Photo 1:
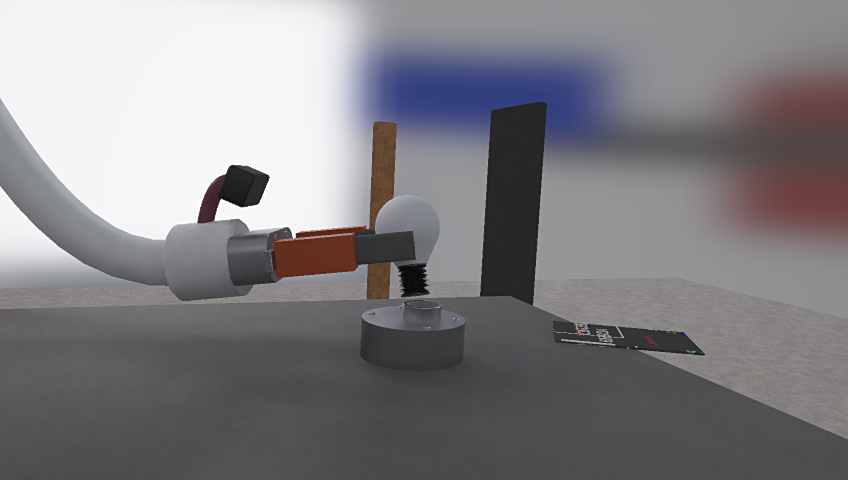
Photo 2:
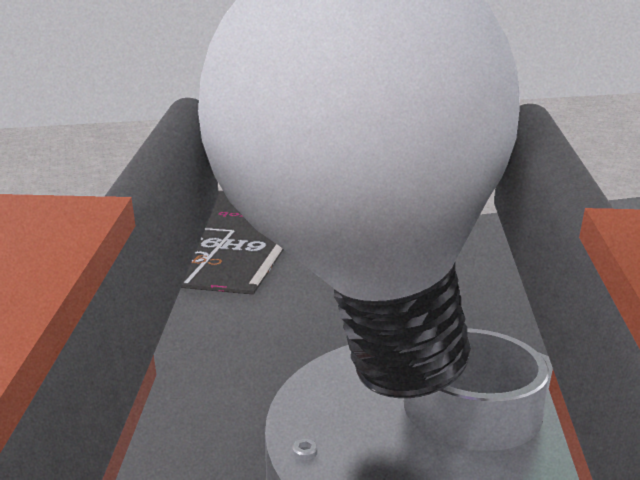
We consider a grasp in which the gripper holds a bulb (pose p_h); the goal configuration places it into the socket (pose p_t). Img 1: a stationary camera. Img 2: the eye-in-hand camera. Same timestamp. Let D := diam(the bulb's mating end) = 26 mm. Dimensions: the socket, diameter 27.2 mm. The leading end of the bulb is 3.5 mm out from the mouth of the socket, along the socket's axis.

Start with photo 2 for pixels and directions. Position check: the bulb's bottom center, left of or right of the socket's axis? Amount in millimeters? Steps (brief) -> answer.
Bottom at (412, 360), socket at (476, 360)
Gap along the axis ≈ 3.5 mm
Pushed straight in, it lands at (411, 374)
Its miss has a component of 64.1 px left
Scale that way ≈ 4.53 px/mm
Offset = 64.1 / 4.53 = 14.2 mm
Answer: Left, 14.2 mm

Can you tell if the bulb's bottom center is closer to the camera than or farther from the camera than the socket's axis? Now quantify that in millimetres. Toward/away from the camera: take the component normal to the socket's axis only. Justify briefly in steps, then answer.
Photo 2: bottom at (412, 360), socket at (476, 360)
Photo 1: bottom at (415, 295), socket at (422, 304)
Let g be the gap along the axis, d the offset away from photo 2's camera, and s the offset to the right in photo 2
s ≈ -14.1 mm
In photo 2 it looks -1.8 mm out along the axis: 0.87 g + 0.49 d + 0.02 s = -1.8
In photo 1 it looks -6.6 mm across the axis (right is positive): 0.99 d - 0.17 s = -6.6
Solving: g = 3.4 mm, d = -9.1 mm
Answer: Closer, 9.1 mm

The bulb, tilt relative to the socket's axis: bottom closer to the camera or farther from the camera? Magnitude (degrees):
Farther, 12°

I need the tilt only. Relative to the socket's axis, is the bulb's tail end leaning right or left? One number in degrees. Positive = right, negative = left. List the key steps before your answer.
Bottom at (412, 360)
50 mm back along its center line: (367, 154)
If it were straight, that would be at (426, 134)
The difference has a component of 53.1 px left
At about 5.29 px/mm, that's 53.1 / 5.29 = 10.0 mm
Its tail end leans asin(10.0 / 50) = 12° that way, so its bottom points right
Answer: -12
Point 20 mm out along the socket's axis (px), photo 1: (423, 280)
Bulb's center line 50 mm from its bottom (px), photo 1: (408, 237)
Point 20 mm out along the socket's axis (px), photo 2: (484, 280)
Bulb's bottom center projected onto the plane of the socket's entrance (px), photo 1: (415, 299)

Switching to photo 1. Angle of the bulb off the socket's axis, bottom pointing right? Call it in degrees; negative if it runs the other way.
+9

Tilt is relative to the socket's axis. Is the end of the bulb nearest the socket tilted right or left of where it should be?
right

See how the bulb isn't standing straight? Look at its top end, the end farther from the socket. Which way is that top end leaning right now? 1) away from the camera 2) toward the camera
1

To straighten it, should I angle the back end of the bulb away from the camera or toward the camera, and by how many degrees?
Toward the camera, 14 degrees
